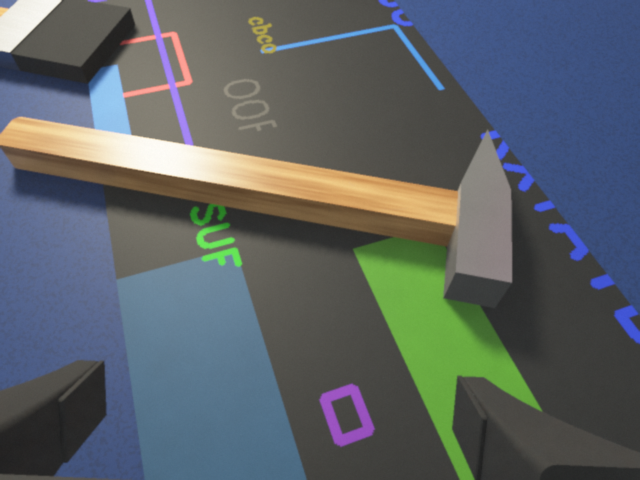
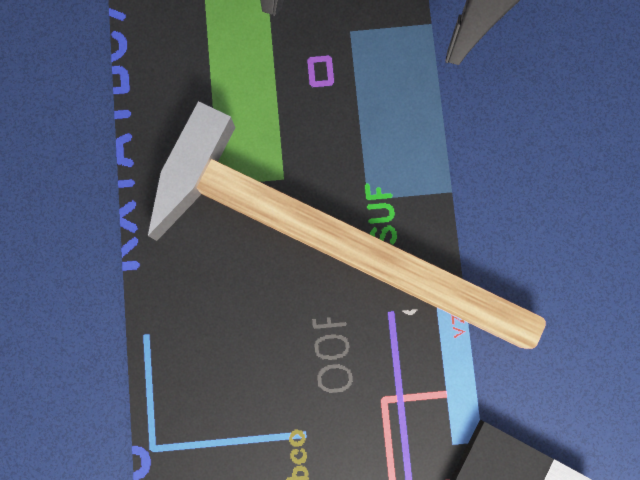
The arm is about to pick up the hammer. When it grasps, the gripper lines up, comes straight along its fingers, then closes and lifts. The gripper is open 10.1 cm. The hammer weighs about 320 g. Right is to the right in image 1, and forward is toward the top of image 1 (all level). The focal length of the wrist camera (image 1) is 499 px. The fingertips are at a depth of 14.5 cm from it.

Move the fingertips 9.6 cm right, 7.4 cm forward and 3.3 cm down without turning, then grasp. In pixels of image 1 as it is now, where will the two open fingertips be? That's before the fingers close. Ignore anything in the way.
(396, 243) and (630, 253)

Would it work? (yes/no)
yes

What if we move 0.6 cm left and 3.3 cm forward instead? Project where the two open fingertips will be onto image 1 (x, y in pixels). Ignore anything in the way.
(112, 286) and (420, 299)

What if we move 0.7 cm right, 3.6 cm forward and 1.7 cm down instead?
(167, 303) and (447, 315)
